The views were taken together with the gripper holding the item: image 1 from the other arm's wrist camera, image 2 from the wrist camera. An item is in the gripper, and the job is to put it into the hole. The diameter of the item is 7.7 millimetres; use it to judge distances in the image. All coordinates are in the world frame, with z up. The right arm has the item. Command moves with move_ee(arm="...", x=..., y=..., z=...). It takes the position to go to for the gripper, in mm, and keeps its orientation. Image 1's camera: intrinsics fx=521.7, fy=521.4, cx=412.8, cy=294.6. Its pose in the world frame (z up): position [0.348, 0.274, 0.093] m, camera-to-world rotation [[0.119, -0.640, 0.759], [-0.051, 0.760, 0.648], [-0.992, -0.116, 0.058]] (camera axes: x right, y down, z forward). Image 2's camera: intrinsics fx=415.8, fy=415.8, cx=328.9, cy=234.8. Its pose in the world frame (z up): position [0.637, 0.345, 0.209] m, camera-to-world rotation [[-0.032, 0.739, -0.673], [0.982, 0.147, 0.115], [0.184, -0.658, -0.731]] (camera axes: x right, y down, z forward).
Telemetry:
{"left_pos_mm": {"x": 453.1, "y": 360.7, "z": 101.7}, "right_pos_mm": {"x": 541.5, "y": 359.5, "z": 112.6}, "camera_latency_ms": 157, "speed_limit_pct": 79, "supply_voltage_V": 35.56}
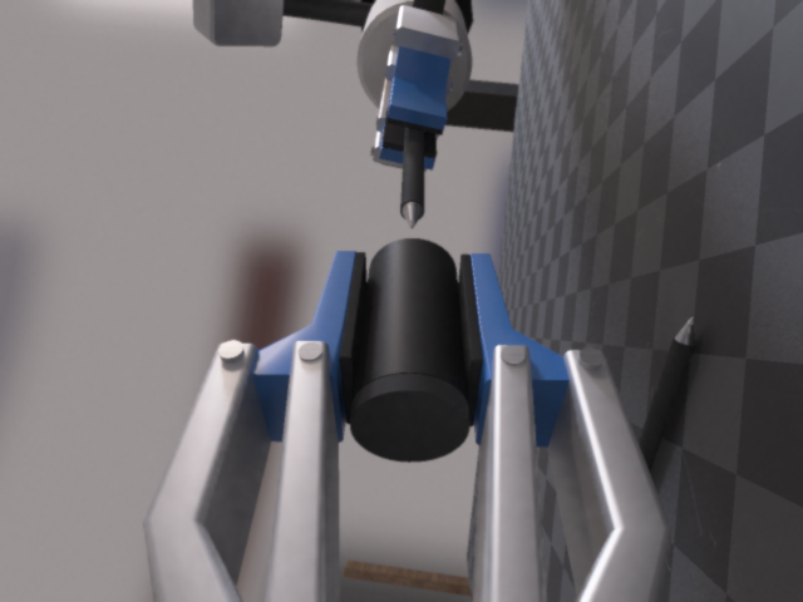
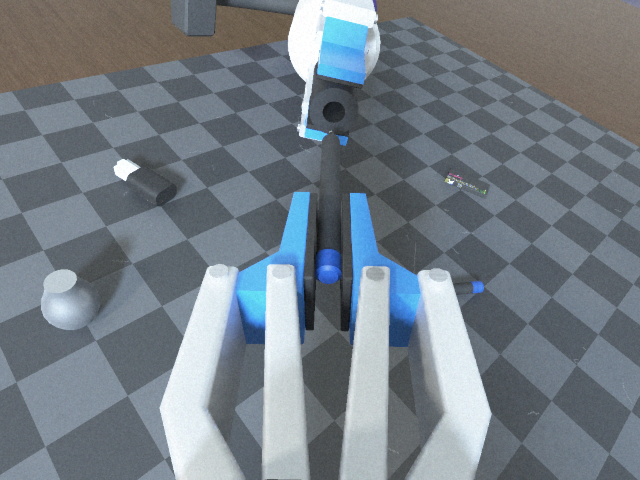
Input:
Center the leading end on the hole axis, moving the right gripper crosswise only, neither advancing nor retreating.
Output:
move_ee(arm="right", x=541.6, y=360.8, z=112.0)
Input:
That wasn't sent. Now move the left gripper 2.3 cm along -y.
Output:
move_ee(arm="left", x=453.1, y=337.7, z=101.7)
